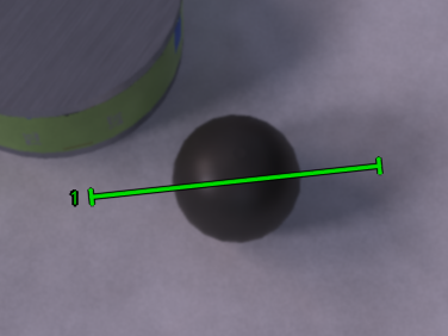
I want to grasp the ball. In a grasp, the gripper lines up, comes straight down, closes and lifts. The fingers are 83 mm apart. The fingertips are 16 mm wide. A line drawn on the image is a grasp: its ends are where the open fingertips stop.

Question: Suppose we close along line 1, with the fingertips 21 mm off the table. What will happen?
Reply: It's held firmly, and lifts cleanly.
